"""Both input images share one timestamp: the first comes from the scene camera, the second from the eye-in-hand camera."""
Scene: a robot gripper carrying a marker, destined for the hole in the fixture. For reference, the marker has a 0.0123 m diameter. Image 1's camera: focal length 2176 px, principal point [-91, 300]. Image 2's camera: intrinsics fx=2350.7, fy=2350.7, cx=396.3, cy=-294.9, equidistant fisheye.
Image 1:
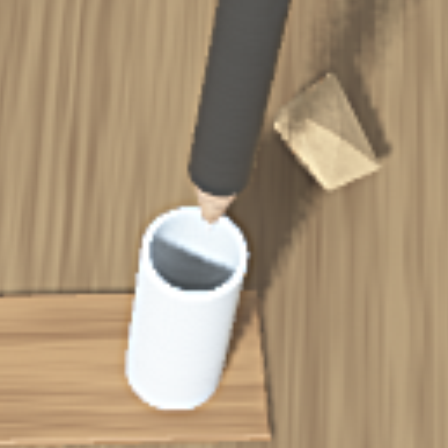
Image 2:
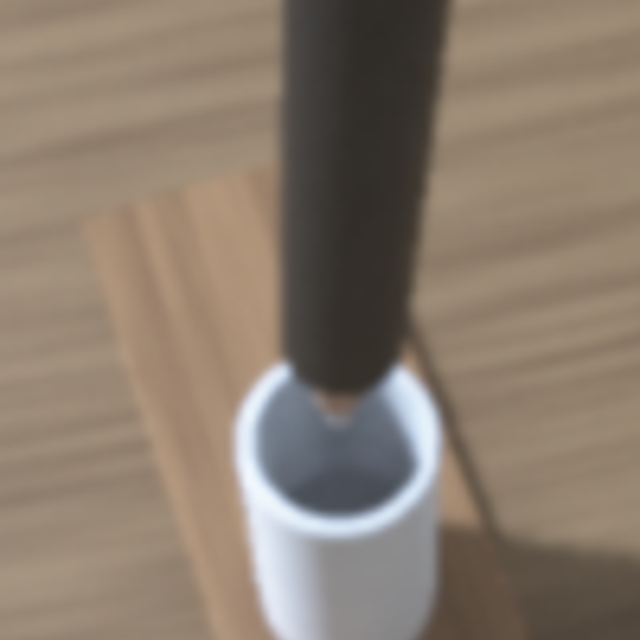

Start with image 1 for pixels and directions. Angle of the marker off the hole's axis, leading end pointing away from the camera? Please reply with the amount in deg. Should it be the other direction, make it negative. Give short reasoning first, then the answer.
If it were straight, the marker would be seen about 30° from end-on
It's seen about 33° from end-on
Its top leans 33 - 30 = 3° away from the camera, so its leading end points toward the camera
Answer: -3
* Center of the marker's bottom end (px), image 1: [208, 229]
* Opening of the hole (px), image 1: [194, 252]
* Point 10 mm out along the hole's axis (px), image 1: [199, 227]
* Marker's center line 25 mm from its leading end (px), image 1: [222, 159]
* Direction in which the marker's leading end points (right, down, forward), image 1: [0.01, 0.50, 0.86]
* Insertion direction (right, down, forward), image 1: [0.03, 0.46, 0.89]
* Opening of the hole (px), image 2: [339, 439]
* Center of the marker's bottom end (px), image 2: [336, 420]
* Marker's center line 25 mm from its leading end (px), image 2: [343, 322]
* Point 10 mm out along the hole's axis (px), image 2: [337, 404]
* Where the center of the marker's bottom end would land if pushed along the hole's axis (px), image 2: [338, 455]
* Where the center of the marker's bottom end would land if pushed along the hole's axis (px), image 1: [203, 254]
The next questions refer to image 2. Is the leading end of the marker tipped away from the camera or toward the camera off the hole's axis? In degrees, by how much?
0°
